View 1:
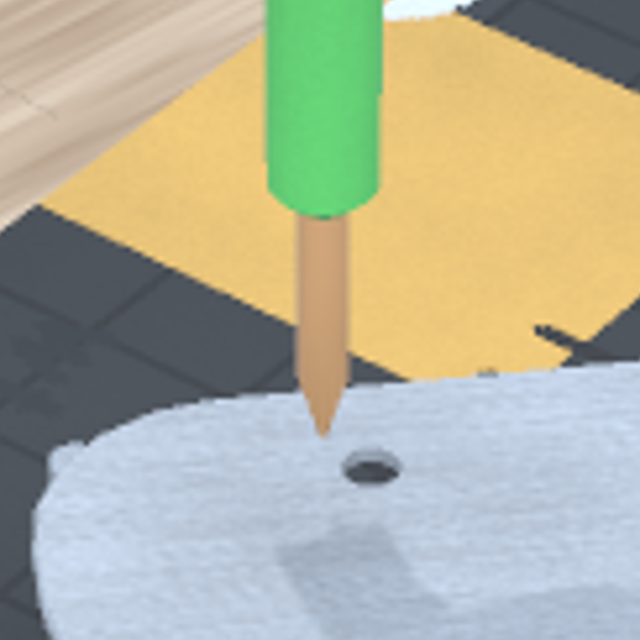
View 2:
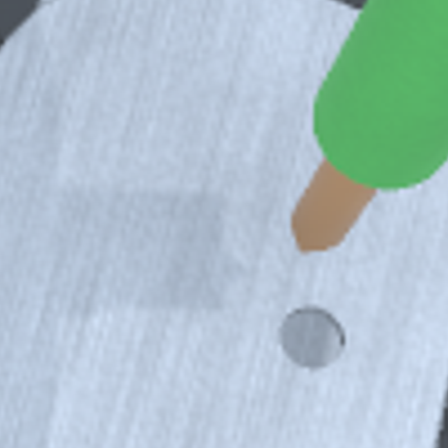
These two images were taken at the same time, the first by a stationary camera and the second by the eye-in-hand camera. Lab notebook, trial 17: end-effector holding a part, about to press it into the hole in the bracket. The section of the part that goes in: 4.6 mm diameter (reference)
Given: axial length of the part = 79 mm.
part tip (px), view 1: [323, 435]
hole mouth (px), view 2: [312, 337]
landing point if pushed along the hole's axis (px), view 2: [286, 274]
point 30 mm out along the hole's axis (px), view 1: [373, 206]
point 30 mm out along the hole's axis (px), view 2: [396, 226]
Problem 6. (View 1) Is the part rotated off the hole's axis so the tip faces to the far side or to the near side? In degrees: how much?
0.0°
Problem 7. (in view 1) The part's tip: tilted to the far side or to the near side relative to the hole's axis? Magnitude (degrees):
0.0°
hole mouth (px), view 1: [371, 467]
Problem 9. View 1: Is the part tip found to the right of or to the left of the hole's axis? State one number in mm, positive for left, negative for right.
+4.4
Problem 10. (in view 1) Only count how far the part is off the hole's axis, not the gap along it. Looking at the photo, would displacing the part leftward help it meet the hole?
No
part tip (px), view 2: [302, 249]
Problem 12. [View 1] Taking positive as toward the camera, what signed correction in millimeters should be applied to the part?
-4.1 mm
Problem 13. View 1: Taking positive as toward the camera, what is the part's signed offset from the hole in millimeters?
+4.1 mm
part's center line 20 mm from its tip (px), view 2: [356, 165]
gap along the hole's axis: 7.0 mm
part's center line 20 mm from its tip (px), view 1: [323, 261]
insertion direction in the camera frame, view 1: [-0.06, 0.80, 0.60]
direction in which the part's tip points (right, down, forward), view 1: [-0.06, 0.80, 0.60]
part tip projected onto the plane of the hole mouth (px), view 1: [322, 495]
